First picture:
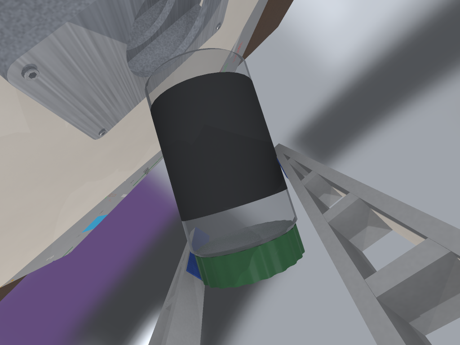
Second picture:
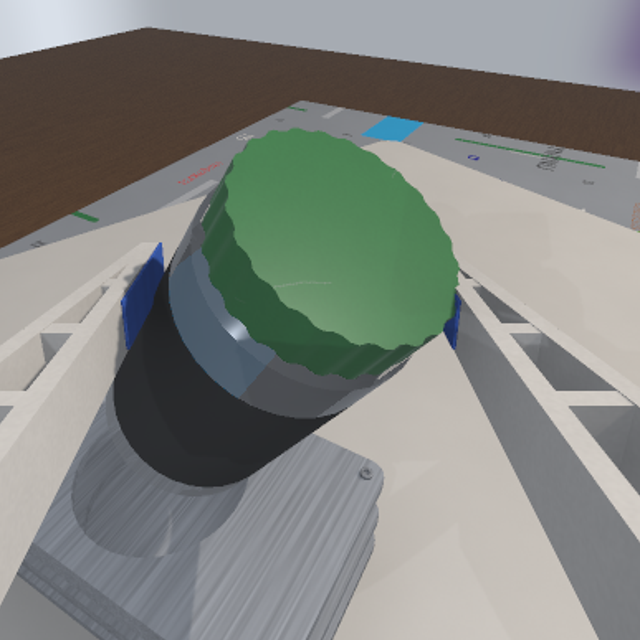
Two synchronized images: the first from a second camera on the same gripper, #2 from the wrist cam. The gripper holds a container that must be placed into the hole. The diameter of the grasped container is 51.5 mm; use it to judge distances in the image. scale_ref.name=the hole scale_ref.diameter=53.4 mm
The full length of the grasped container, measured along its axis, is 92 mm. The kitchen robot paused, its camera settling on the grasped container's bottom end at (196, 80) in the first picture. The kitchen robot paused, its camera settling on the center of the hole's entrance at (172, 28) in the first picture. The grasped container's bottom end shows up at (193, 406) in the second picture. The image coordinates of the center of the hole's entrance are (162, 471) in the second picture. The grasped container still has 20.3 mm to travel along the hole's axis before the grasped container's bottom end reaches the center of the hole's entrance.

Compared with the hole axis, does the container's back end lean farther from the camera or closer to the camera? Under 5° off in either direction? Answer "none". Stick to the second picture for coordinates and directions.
closer

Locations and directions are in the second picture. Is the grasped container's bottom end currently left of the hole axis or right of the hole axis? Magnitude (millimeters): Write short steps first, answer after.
Leading end at (193, 406), hole at (162, 471)
Gap along the axis ≈ 20.3 mm
Pushed straight in, it lands at (198, 451)
Its miss has a component of 38.9 px right
Scale that way ≈ 3.3 px/mm
Offset = 38.9 / 3.3 = 11.8 mm
Answer: right, 11.8 mm

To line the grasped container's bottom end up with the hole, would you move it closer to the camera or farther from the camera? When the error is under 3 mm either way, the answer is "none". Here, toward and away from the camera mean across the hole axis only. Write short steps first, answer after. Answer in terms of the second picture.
The second picture: leading end at (193, 406), hole at (162, 471)
The first picture: leading end at (196, 80), hole at (172, 28)
Let g be the gap along the axis, d the offset away from the second picture's camera, and s the offset to the right in the second picture
s ≈ 11.8 mm
In the second picture it looks 15.3 mm out along the axis: 0.61 g + 0.79 d - 0.04 s = 15.3
In the first picture it looks 21.7 mm out along the axis: 0.9 g + 0.4 d + 0.14 s = 21.7
Solving: g = 20.4 mm, d = 4.2 mm
Answer: closer

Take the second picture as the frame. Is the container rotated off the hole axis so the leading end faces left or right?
left

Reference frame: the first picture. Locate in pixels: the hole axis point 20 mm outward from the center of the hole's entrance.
(205, 60)

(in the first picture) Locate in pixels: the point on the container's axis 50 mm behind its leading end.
(226, 175)

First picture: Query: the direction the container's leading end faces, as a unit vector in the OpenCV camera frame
[-0.29, -0.95, 0.08]

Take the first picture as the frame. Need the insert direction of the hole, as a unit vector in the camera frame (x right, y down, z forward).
[-0.74, -0.67, -0.09]

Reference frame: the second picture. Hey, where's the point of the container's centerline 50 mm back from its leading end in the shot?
(259, 331)

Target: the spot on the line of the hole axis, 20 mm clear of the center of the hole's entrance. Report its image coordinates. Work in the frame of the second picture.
(154, 426)

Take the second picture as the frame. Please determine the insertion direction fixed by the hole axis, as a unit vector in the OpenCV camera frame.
[0.00, 0.85, 0.53]

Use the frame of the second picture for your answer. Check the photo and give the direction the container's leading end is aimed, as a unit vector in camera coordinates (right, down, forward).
[-0.44, 0.56, 0.70]

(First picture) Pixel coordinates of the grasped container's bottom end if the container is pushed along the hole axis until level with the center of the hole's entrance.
(165, 51)
